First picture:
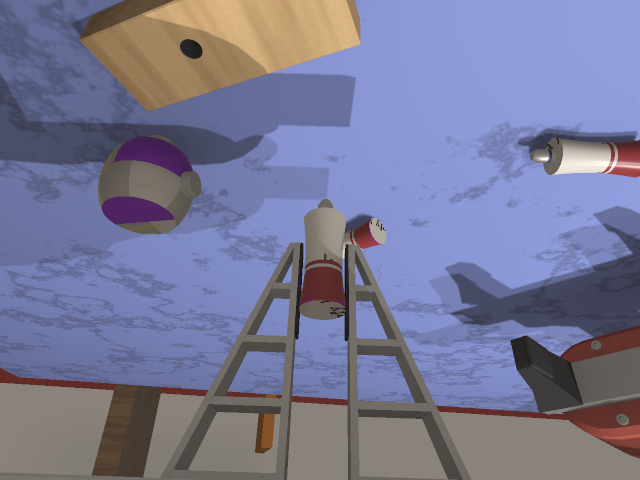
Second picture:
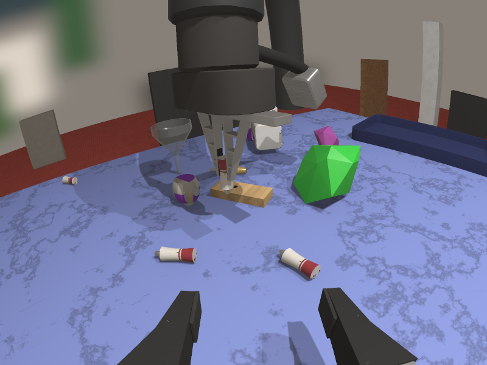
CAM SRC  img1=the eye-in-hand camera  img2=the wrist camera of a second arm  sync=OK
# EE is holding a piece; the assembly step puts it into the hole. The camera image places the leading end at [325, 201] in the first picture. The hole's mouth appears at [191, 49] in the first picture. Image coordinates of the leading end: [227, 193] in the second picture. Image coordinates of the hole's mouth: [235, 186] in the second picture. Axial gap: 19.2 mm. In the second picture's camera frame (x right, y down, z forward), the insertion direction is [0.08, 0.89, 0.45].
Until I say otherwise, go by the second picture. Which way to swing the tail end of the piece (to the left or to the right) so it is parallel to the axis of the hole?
left
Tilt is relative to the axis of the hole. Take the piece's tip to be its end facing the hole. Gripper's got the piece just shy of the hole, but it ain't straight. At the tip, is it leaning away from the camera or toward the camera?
Toward
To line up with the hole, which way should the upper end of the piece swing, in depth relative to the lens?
Toward the lens
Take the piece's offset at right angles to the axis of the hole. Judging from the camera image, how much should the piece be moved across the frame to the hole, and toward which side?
8.4 mm toward the right
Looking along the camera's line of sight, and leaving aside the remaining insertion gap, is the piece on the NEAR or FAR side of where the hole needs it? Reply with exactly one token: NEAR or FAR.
NEAR
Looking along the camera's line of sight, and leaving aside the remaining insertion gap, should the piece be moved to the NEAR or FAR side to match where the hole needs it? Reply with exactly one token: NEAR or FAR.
FAR
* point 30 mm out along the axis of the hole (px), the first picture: [164, 142]
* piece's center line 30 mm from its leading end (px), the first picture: [322, 296]
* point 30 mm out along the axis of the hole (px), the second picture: [232, 160]
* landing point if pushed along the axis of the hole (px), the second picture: [229, 211]
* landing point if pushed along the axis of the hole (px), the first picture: [327, 151]
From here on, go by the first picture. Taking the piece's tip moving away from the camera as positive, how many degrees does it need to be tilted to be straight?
-3°
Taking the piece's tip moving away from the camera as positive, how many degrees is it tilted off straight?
3°
